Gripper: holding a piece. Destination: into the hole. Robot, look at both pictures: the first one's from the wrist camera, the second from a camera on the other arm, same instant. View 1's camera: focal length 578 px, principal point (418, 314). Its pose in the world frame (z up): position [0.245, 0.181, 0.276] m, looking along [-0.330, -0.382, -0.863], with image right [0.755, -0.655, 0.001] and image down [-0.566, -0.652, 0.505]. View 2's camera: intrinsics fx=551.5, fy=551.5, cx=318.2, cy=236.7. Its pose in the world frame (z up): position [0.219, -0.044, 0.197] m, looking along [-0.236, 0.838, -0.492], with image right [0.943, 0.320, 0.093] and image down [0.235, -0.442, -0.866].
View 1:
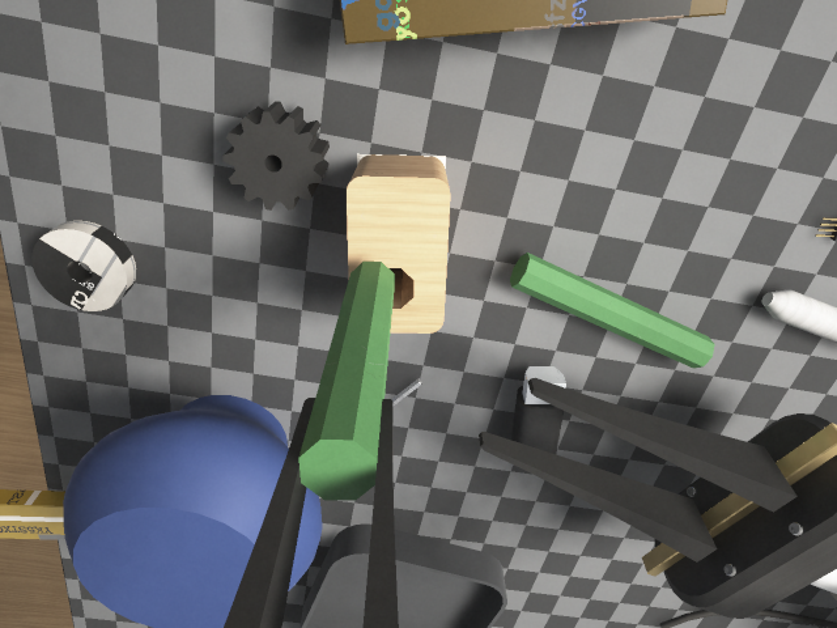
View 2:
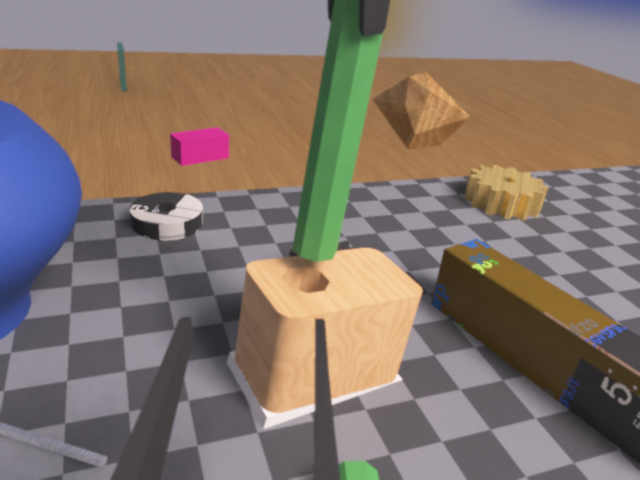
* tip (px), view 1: (372, 281)
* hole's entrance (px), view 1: (391, 288)
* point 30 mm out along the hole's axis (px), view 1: (388, 324)
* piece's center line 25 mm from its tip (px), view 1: (367, 311)
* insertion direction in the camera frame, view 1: [0.00, -0.43, 0.90]
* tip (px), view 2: (314, 250)
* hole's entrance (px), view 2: (305, 279)
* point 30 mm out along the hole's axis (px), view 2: (320, 203)
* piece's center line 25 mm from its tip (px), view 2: (326, 187)
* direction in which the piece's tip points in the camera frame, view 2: [-0.17, 0.88, 0.45]
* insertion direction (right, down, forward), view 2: [-0.17, 0.88, 0.45]
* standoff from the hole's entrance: 7.6 mm
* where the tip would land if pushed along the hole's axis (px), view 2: (311, 268)
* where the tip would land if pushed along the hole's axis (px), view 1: (374, 273)

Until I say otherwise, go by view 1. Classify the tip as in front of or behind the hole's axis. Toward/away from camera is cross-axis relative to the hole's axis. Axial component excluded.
in front

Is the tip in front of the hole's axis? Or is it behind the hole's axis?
in front
